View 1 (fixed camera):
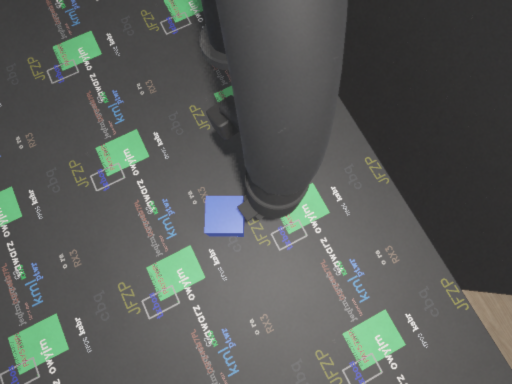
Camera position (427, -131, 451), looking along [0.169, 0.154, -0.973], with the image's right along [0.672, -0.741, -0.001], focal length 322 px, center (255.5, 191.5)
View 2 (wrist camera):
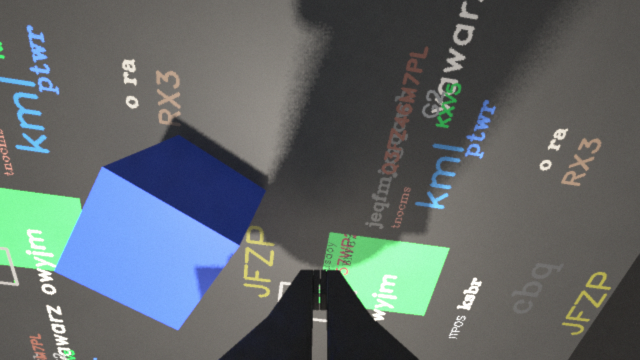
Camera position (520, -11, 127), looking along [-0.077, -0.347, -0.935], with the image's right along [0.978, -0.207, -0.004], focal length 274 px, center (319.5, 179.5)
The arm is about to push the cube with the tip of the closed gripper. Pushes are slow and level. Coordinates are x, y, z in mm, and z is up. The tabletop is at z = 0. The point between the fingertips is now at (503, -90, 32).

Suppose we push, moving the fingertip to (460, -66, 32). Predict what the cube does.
It slides along with almost no turn.

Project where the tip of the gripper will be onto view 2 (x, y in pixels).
(204, 248)
